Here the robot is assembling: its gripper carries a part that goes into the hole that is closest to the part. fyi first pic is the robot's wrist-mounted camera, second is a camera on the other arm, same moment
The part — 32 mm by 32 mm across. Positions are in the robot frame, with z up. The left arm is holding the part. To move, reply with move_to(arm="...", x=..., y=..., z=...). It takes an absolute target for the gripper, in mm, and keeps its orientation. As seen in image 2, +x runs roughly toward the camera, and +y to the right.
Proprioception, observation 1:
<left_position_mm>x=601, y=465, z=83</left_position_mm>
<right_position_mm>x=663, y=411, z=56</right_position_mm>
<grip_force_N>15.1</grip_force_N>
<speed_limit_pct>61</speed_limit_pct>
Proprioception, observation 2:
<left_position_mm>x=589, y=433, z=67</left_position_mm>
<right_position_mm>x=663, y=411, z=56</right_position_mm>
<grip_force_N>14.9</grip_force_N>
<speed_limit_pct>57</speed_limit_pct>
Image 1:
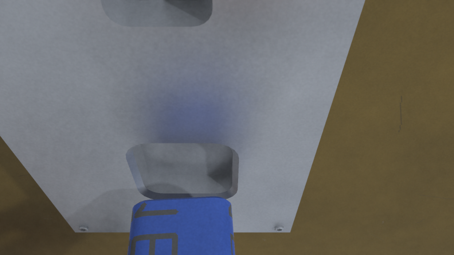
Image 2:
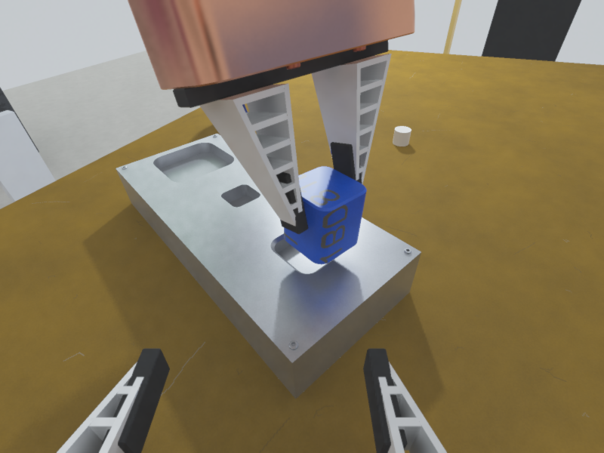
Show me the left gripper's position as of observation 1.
x=601, y=465, z=83

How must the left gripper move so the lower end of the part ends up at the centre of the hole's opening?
move_to(arm="left", x=582, y=426, z=56)

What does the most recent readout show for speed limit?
57%
